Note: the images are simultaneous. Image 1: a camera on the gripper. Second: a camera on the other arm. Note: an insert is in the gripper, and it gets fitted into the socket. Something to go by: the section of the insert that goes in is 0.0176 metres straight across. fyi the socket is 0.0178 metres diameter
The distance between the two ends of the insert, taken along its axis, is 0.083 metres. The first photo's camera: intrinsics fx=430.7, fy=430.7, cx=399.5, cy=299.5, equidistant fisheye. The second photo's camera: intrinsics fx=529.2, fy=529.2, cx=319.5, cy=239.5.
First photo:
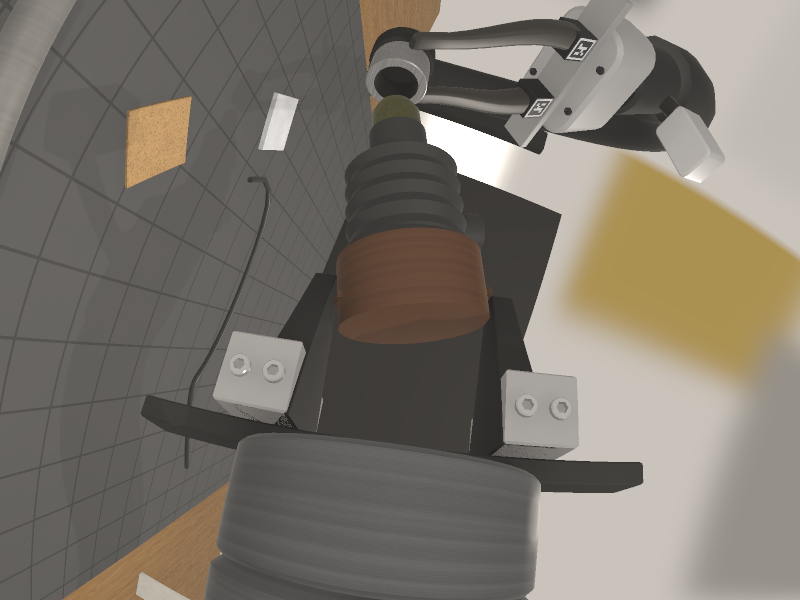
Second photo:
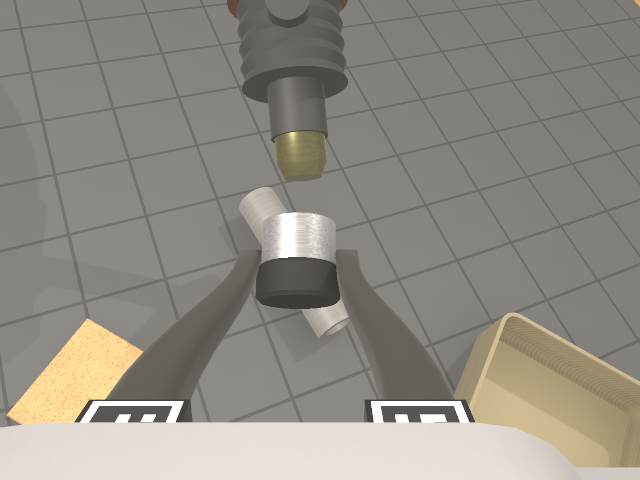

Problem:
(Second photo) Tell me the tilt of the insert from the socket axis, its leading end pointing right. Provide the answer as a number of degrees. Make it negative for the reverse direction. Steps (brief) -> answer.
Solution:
Leading end at (303, 177)
50 mm back along its center line: (291, 38)
If it were straight, that would be at (304, 55)
The difference has a component of 13.0 px left
At about 2.74 px/mm, that's 13.0 / 2.74 = 4.7 mm
Its rear end leans asin(4.7 / 50) = 5° that way, so its leading end points right
=> 5
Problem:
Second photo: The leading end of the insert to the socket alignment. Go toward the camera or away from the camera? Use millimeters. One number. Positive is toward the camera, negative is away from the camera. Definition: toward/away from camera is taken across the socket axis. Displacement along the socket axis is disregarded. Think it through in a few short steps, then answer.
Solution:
The second photo: leading end at (303, 177), socket at (299, 224)
The first photo: leading end at (394, 107), socket at (396, 84)
Let g be the gap along the axis, d the offset away from the second photo's camera, and s the offset to the right in the second photo
s ≈ 1.2 mm
In the second photo it looks 16.1 mm out along the axis: 0.95 g - 0.33 d = 16.1
In the first photo it looks 1.7 mm across the axis (right is positive): -1.0 d + 0.06 s = 1.7
Solving: g = 16.4 mm, d = -1.6 mm
=> -1.6
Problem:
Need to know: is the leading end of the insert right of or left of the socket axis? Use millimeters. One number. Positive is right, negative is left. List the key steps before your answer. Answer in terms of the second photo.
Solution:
Leading end at (303, 177), socket at (299, 224)
Gap along the axis ≈ 16.5 mm
Pushed straight in, it lands at (302, 222)
Its miss has a component of 3.5 px right
Scale that way ≈ 2.94 px/mm
Offset = 3.5 / 2.94 = 1.2 mm
=> 1.2
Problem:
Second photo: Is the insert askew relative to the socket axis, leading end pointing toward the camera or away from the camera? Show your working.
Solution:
Leading end at (303, 177)
50 mm back along its center line: (291, 38)
If it were straight, that would be at (304, 55)
The difference has a component of 20.5 px toward the camera
At about 1.76 px/mm, that's 20.5 / 1.76 = 11.6 mm
Its rear end leans asin(11.6 / 50) = 13° that way, so its leading end points away from the camera
=> away
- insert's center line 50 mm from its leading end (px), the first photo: (405, 223)
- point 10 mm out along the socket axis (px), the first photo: (392, 98)
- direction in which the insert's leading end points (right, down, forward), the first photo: [-0.07, -0.95, 0.32]
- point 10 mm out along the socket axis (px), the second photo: (299, 196)
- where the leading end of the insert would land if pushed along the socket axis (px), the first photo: (400, 83)
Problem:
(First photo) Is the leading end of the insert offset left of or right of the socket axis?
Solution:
right
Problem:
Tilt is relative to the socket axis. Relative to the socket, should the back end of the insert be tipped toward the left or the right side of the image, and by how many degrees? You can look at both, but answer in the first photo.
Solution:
Toward the left side, 13 degrees
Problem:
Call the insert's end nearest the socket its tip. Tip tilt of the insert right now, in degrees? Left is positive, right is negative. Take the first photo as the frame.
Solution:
+13°
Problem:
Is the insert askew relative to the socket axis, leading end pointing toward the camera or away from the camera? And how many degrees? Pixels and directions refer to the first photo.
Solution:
toward, 6°
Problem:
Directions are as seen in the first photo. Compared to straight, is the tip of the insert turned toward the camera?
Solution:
Yes
